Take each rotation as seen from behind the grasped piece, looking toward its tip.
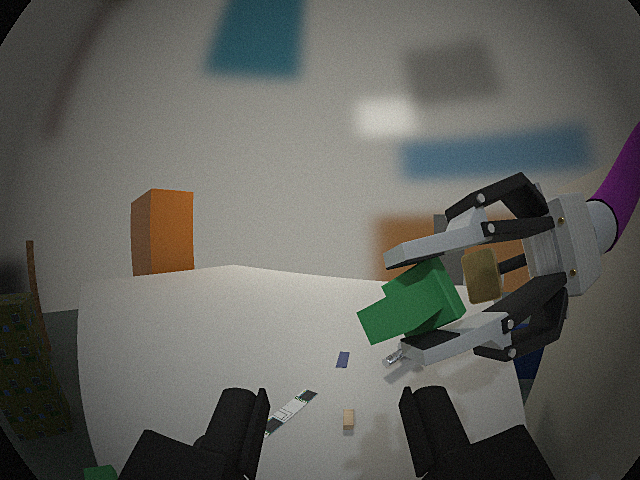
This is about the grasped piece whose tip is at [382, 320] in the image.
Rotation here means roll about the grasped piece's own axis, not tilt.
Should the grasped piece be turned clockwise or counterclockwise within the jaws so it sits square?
counterclockwise
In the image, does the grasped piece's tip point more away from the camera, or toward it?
toward
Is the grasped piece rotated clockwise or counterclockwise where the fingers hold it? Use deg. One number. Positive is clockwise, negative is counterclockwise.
+16
